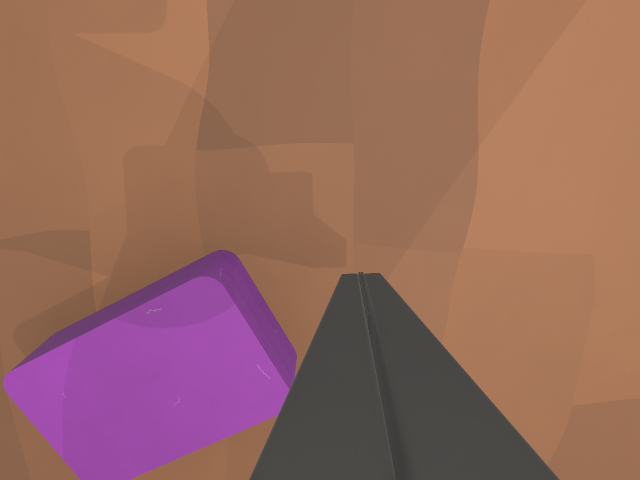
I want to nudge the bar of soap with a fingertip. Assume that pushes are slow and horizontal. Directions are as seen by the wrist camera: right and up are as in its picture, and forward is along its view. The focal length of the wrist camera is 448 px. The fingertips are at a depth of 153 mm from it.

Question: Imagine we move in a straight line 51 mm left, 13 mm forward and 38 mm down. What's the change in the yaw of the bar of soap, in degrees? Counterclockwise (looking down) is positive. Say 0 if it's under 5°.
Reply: -13

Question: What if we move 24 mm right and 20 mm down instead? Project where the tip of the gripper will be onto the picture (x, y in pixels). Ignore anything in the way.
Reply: (429, 345)

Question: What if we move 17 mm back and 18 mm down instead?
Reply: (365, 351)

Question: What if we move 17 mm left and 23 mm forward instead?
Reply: (312, 281)
